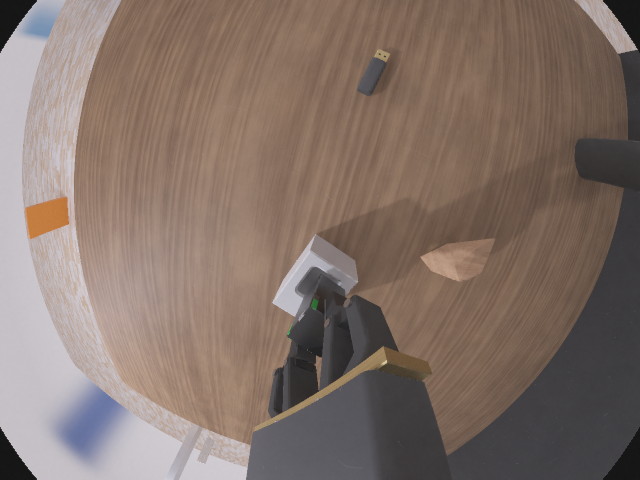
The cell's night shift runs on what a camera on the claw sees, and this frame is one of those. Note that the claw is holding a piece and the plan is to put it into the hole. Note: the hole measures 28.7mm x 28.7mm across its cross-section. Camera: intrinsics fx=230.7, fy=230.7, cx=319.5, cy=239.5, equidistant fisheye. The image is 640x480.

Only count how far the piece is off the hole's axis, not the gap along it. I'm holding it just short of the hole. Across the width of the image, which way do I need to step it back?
To the left.
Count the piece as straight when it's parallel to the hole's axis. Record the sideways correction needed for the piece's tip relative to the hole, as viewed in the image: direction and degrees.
Left, 2°
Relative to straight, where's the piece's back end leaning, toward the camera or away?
It's leaning toward the camera.
